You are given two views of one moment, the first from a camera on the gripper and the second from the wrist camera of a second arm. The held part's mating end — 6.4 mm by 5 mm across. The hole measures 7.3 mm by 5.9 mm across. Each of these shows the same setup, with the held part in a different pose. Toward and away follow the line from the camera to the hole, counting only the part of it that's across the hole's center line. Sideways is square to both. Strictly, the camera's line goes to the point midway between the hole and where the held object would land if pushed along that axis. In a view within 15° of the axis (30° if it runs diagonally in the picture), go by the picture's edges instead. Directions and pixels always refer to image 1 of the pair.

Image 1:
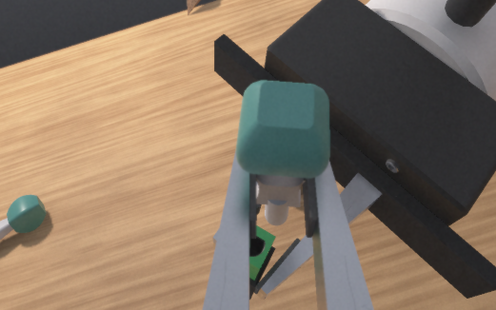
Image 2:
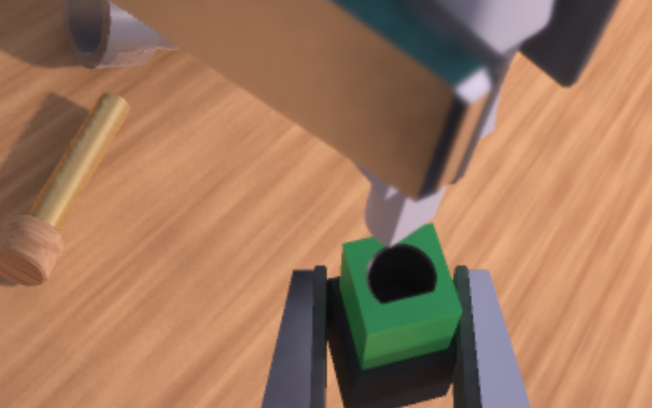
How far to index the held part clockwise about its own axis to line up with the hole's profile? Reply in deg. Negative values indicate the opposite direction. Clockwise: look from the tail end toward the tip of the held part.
23
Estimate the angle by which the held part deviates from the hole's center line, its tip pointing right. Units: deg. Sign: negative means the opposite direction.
6
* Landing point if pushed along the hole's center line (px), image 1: (265, 240)

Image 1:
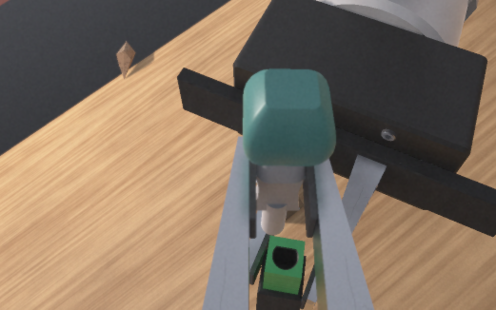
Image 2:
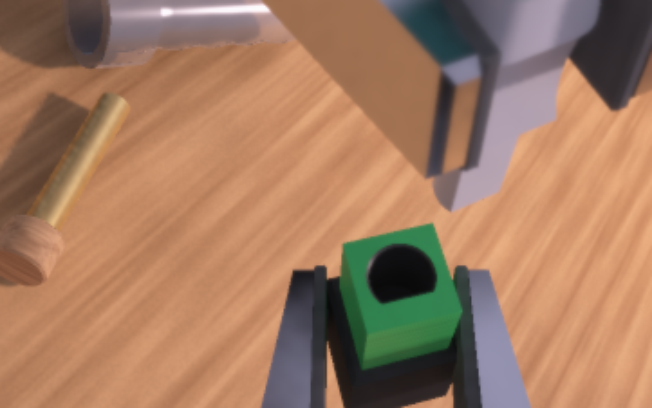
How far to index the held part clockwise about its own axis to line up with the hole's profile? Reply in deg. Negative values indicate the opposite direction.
10
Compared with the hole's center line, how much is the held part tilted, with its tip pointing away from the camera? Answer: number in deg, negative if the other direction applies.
0
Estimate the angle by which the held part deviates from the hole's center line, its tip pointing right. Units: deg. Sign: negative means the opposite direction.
-1
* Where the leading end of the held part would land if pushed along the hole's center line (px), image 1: (269, 253)

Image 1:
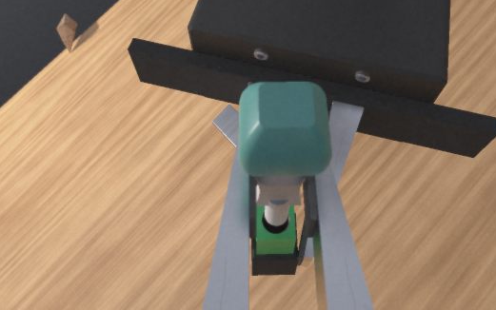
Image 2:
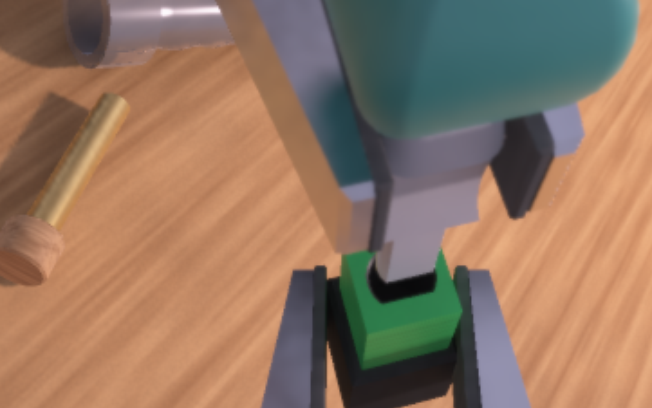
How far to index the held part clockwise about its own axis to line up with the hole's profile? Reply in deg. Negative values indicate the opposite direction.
0
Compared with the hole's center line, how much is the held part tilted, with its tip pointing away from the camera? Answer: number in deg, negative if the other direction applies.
0
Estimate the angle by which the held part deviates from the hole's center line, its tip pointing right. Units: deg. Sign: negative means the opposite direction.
0
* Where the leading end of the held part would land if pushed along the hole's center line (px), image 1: (275, 219)
